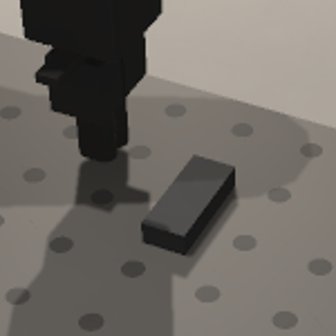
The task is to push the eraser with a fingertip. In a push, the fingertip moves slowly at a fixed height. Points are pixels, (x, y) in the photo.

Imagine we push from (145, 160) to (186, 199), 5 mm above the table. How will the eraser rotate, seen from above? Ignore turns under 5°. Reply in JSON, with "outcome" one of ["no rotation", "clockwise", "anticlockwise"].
{"outcome": "clockwise"}
